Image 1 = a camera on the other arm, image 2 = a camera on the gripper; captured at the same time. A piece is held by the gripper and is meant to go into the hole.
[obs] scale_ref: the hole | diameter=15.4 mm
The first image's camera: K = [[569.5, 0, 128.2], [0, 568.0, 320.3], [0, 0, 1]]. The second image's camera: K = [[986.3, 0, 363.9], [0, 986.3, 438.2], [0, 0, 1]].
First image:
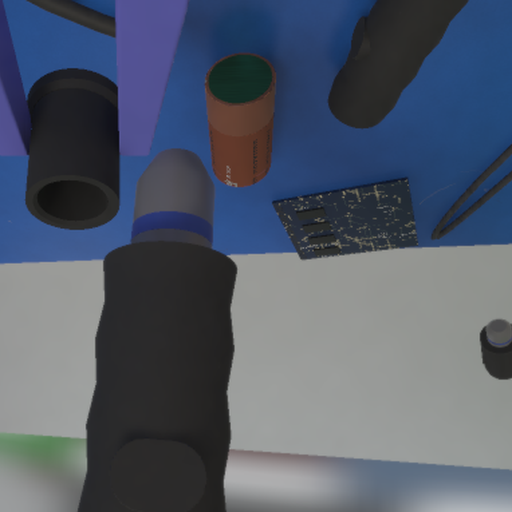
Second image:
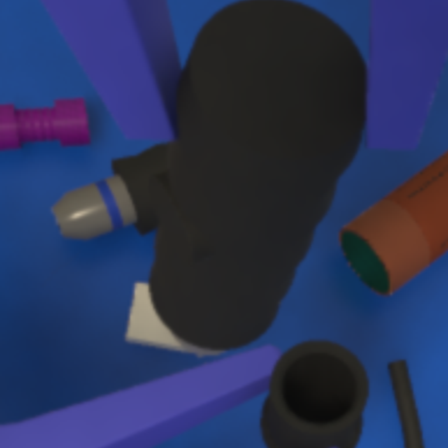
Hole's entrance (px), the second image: (319, 386)
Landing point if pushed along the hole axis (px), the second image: (202, 331)
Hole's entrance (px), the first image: (72, 204)
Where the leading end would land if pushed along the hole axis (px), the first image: (177, 158)
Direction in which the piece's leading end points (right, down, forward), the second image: [-0.26, 0.25, 0.93]

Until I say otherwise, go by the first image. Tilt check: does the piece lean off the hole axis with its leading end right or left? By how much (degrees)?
5° right

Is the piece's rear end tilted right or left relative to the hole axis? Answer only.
Left
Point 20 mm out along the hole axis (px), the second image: (327, 352)
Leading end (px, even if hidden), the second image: (202, 330)
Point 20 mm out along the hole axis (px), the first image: (68, 286)

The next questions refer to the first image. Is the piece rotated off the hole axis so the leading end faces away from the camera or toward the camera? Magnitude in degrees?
7° toward

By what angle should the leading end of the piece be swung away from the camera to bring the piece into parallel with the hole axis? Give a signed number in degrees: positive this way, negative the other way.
7
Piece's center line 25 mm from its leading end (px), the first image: (168, 284)
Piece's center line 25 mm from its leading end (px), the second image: (218, 281)
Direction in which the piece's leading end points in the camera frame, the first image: [0.09, -0.96, 0.28]
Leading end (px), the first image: (177, 161)

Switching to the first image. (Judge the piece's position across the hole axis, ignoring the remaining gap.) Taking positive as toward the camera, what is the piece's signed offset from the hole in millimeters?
+16 mm

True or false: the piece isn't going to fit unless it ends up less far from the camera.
False

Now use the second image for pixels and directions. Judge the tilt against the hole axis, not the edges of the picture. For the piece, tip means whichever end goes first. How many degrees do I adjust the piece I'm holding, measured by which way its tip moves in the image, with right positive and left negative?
9°

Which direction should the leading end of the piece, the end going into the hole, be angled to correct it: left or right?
right
